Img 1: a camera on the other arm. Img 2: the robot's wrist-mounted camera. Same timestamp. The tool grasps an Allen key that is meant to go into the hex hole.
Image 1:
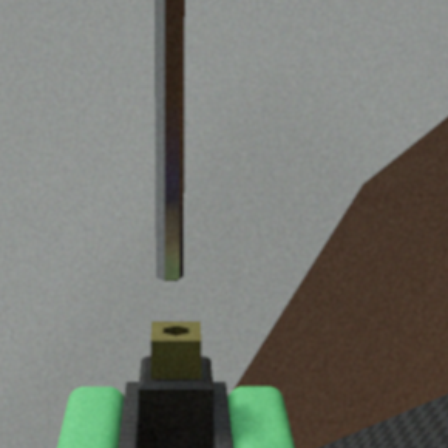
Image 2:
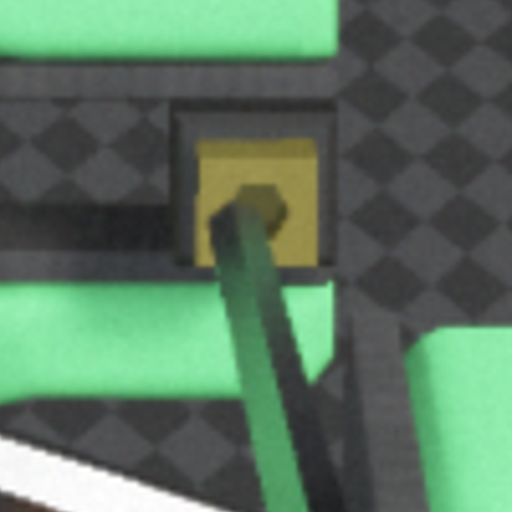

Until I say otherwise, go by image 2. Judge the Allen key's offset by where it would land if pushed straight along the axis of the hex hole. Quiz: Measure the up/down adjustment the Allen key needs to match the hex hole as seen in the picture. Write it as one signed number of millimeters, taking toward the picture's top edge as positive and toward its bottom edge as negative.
-1 mm
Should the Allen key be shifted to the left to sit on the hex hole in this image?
No
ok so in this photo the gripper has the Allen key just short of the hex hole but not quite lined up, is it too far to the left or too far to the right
too far to the left
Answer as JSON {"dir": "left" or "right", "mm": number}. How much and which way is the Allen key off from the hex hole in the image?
{"dir": "left", "mm": 1}
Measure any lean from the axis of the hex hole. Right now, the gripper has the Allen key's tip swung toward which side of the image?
Left
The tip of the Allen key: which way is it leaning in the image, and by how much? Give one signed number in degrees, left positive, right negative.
2°
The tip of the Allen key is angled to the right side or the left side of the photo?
It is angled to the left side.
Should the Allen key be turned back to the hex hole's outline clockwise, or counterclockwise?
counterclockwise
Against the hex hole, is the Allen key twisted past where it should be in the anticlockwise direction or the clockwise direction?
clockwise
